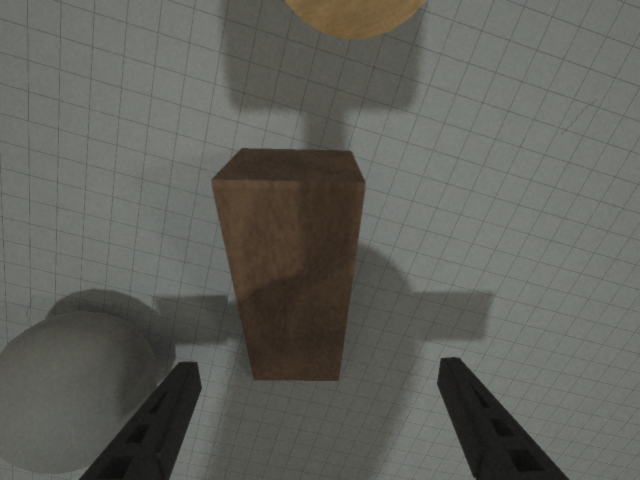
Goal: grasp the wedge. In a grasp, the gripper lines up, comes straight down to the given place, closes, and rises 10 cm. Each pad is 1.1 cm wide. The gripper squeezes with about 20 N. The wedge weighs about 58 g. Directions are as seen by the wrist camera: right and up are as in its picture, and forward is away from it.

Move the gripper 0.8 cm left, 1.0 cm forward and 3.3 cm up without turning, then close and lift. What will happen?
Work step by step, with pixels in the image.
Open fingertips: [186, 269] and [406, 266]
Their height above the table: 2.1 cm
Way in: clear.
The fingers overlap it by 1.1 cm from their tips.
Width at the pads: 3.8 cm
Once gripped, the pads press on it head-on.
Weight: about 58 g
Center of mass: [294, 260], 0.1 cm horizontally from the middle of where it's gripped
The pads can hold that.
Answer: It's held firmly, and lifts cleanly.
